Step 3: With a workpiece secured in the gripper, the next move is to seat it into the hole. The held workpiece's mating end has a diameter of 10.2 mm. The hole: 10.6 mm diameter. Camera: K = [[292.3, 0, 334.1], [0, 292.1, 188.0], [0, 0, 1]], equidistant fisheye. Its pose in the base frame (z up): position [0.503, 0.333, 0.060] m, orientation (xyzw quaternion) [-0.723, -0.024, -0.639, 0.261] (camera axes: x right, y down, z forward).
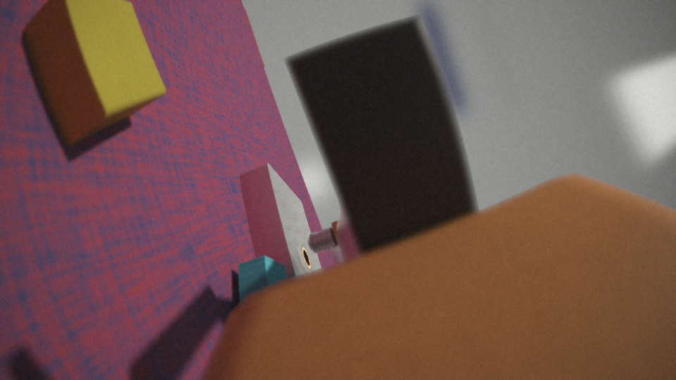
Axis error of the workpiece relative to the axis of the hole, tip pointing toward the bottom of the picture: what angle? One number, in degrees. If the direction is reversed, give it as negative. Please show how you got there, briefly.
Tip at [310, 244]
10 mm back along its center line: [329, 238]
If it were straight, that would be at [328, 238]
The difference has a component of 0.3 px toward the bottom of the picture
At about 2.01 px/mm, that's 0.3 / 2.01 = 0.1 mm
Its back end leans asin(0.1 / 10) = 1° that way, so its tip points toward the top of the picture
Answer: -1

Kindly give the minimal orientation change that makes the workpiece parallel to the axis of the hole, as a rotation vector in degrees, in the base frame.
[-1, 2, 0]

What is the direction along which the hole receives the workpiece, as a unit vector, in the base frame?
[0.00, 0.00, -1.00]

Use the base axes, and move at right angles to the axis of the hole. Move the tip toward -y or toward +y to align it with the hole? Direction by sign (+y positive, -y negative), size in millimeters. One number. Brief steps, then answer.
Move toward the bottom of the picture ≈ 6.1 mm, along [0.24, -0.97, 0.00]
Move away from the viewer ≈ 31.3 mm, along [0.97, 0.24, 0.00]
y: 6.1 × -0.97 + 31.3 × 0.24 = 1.6 mm
Answer: 1.6

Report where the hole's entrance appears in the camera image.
[306, 257]

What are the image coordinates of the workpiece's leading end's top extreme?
[308, 237]

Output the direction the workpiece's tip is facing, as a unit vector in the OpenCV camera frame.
[-0.94, 0.34, 0.09]

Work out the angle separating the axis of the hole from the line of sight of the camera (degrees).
77 degrees

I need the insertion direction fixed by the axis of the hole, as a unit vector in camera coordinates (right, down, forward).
[-0.94, 0.35, 0.05]

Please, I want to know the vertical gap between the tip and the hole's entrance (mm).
11.1 mm

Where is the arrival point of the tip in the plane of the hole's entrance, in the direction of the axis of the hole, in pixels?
[290, 251]
